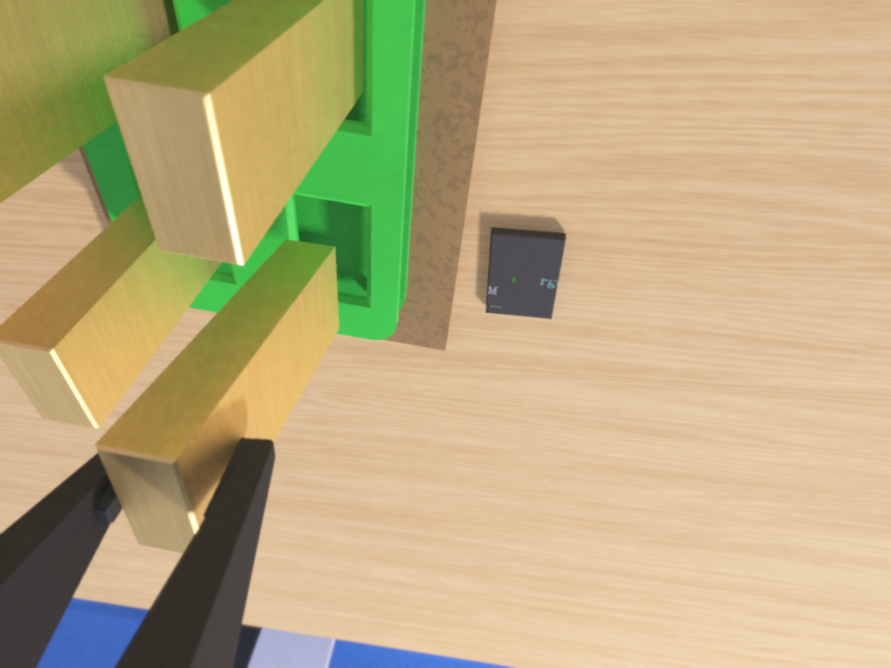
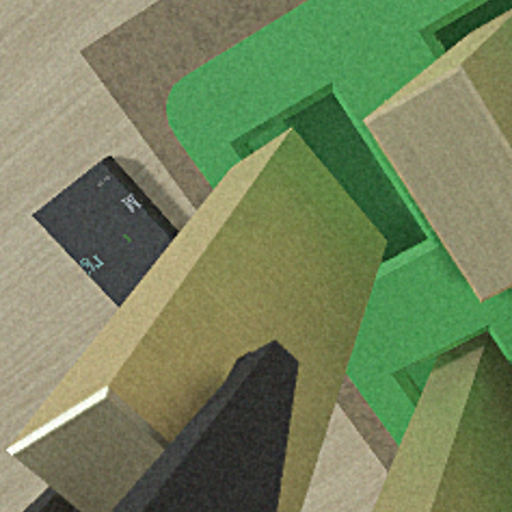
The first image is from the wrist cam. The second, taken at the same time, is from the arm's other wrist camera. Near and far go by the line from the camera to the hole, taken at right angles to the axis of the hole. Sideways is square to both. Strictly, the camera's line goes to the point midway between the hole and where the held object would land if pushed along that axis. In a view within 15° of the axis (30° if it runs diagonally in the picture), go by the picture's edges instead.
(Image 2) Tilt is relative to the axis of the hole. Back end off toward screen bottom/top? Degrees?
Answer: Toward screen bottom, 6°

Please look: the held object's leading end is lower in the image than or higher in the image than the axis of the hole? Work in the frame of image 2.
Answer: higher

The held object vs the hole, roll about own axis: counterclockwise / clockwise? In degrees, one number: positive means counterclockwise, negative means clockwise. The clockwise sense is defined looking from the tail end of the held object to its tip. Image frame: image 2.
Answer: 3

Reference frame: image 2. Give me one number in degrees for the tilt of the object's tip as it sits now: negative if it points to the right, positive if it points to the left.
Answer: +6°

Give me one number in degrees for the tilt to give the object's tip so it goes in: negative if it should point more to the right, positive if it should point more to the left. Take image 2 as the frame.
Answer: -6°
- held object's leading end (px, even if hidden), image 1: (314, 284)
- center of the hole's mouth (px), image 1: (330, 253)
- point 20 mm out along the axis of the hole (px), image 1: (309, 295)
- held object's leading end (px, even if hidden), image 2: (312, 204)
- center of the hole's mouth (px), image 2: (335, 195)
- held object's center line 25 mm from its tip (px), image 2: (277, 268)
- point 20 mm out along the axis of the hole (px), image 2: (301, 229)
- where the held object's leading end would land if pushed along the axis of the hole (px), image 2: (333, 183)
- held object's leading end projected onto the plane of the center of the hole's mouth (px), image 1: (327, 259)
